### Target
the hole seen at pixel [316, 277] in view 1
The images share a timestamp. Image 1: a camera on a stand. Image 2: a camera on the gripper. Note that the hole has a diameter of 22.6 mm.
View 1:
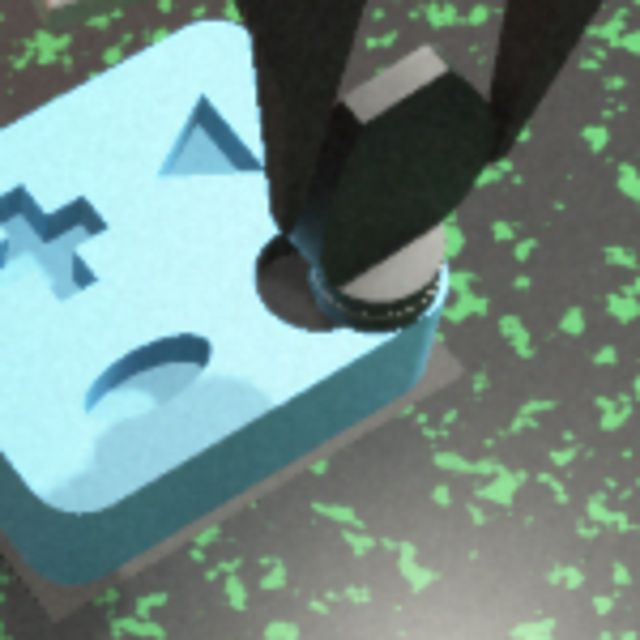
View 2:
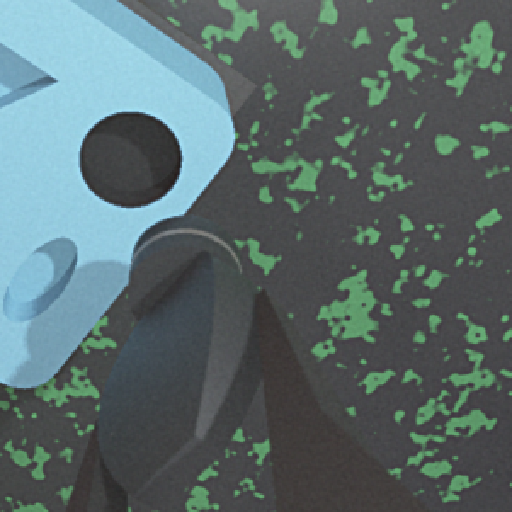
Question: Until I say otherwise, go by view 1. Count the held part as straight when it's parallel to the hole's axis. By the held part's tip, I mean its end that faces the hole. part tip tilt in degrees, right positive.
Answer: 4
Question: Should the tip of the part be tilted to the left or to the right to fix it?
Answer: The tip should be tilted to the left.
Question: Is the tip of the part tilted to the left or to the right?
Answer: The tip is tilted to the right.
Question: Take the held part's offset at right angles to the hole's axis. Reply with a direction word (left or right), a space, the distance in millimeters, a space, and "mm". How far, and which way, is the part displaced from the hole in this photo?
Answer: right 10 mm
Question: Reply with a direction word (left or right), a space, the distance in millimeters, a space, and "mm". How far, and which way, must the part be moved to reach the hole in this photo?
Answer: left 10 mm
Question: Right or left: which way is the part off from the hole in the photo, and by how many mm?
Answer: Right, 10 mm
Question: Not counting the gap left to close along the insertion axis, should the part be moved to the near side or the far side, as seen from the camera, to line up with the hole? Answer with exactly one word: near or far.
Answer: far
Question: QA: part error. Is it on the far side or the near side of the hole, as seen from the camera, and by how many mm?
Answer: Near side, 13 mm
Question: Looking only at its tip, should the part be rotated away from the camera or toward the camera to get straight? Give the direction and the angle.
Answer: Toward the camera, 4°
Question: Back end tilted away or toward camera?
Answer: toward
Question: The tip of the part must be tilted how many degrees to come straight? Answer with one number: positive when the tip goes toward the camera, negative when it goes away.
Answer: +4°
